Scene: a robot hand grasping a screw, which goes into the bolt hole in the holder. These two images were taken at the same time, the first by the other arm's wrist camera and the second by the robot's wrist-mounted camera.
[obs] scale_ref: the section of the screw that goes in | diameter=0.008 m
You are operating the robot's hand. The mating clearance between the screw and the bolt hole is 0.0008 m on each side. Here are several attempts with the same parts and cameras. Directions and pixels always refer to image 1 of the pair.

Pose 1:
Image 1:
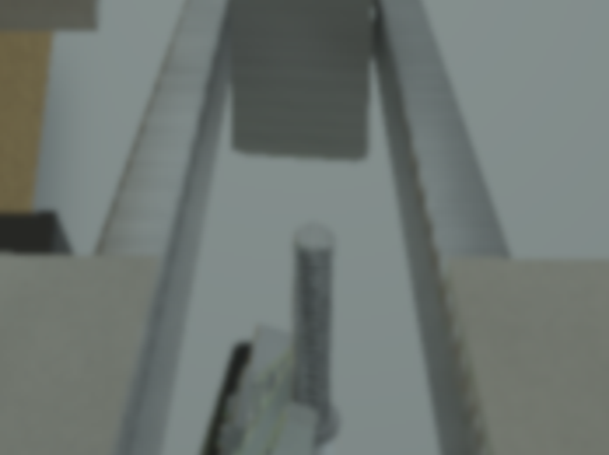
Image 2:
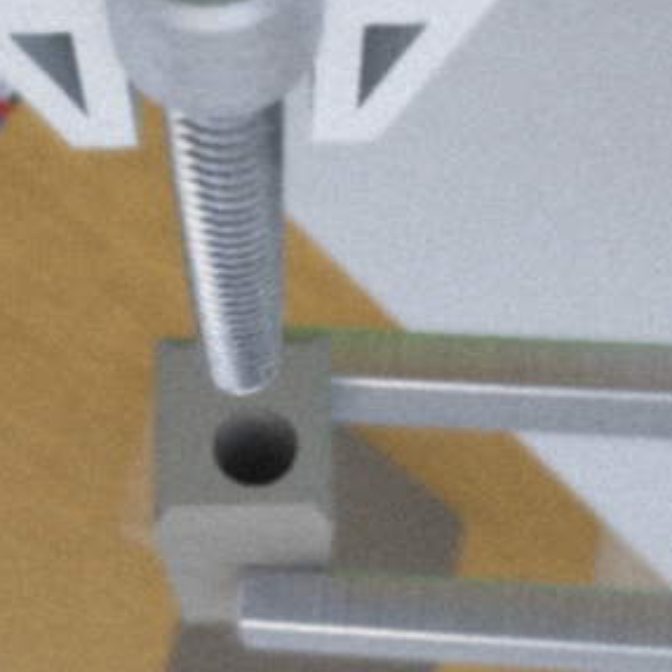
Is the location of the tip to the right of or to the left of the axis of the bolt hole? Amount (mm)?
0.8 mm left
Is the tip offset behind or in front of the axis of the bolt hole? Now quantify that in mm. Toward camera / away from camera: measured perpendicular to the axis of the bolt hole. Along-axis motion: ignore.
1.1 mm behind

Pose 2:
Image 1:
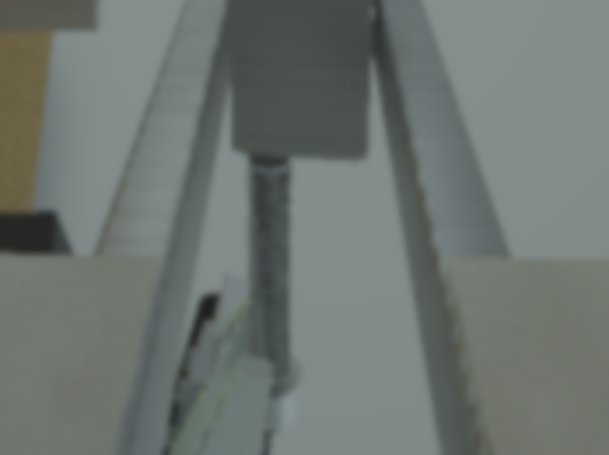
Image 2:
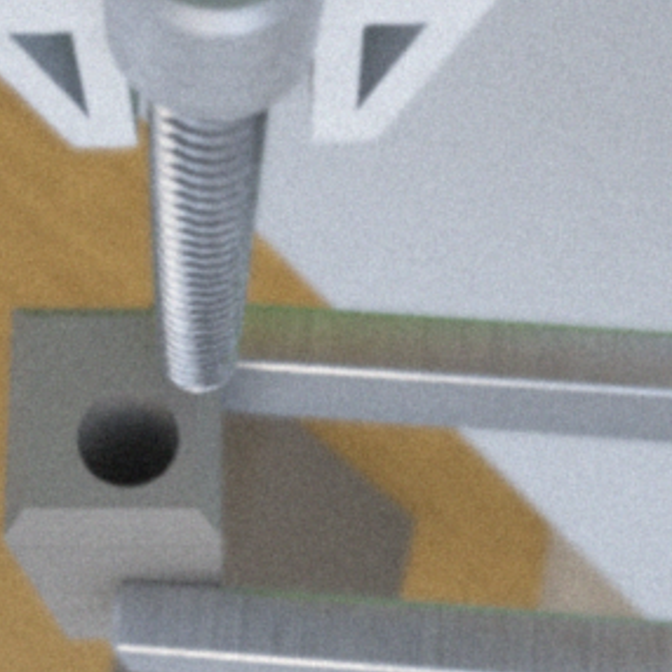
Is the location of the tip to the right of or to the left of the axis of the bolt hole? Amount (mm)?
8.9 mm left
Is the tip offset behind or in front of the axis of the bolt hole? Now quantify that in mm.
5.5 mm in front

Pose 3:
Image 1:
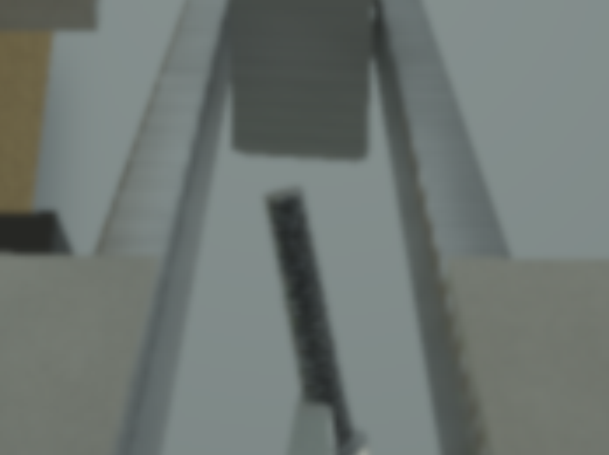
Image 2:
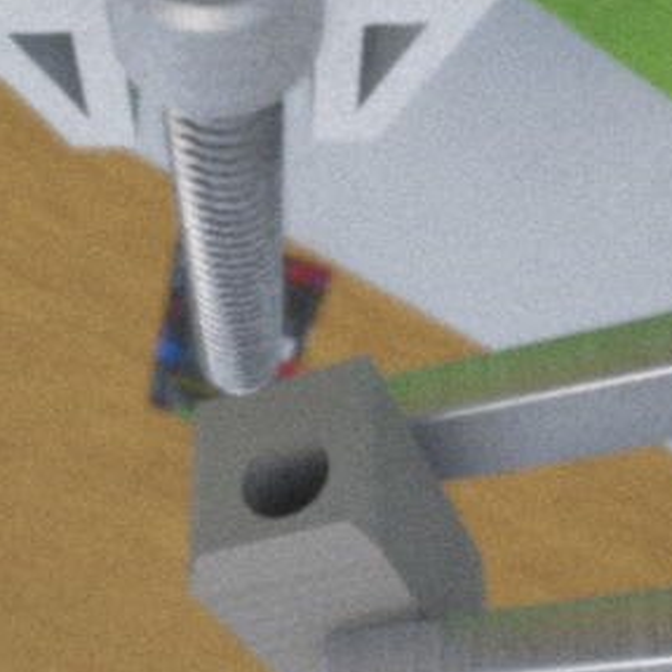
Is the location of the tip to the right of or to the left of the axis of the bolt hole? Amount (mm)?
6.6 mm left
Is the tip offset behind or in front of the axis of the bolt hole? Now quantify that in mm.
0.4 mm behind

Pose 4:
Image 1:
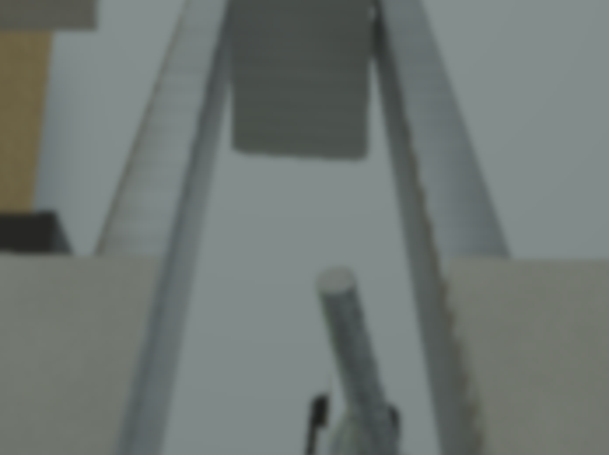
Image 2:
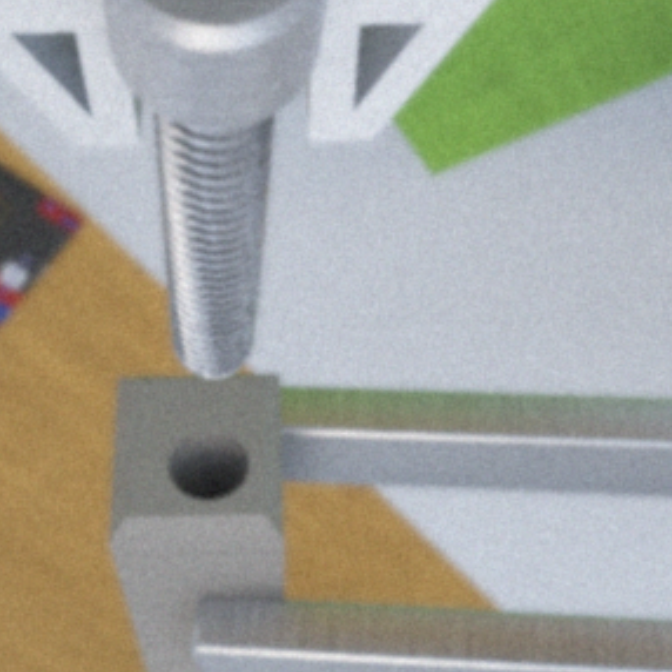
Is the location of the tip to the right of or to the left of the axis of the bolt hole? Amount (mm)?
3.3 mm right
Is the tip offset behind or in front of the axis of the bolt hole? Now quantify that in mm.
2.4 mm in front

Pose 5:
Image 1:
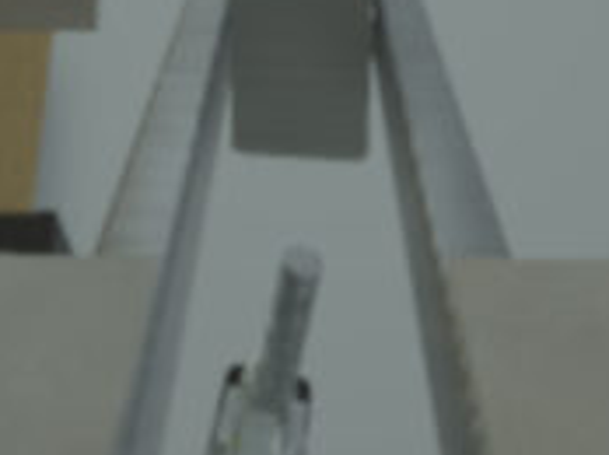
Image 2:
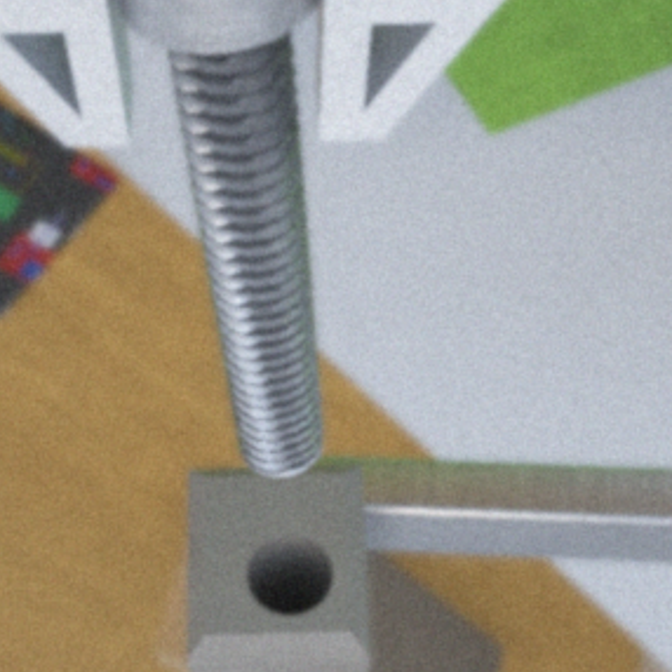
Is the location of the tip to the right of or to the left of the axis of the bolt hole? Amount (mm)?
2.7 mm left
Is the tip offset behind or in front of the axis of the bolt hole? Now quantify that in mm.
0.3 mm behind
